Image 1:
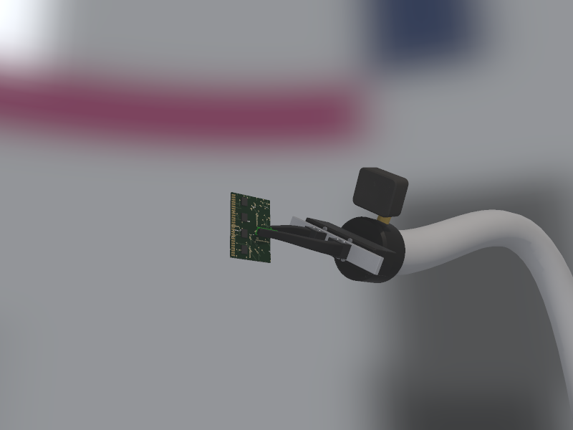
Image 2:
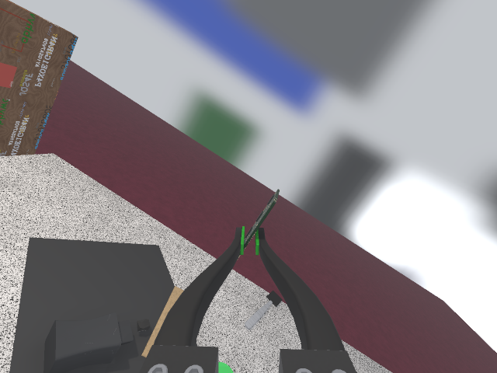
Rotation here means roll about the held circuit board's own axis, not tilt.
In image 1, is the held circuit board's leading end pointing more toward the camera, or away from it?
toward
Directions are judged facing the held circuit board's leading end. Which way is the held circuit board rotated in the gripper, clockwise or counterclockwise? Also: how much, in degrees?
30° counterclockwise
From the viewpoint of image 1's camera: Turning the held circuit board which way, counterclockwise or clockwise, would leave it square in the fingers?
clockwise
